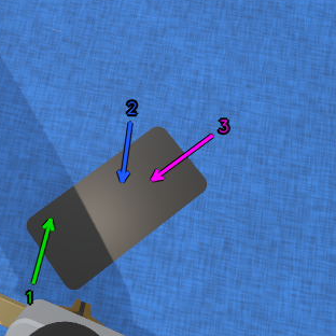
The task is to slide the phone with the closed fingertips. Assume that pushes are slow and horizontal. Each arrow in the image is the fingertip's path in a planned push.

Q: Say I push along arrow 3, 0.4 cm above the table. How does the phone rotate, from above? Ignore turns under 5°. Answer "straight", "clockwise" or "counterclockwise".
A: straight
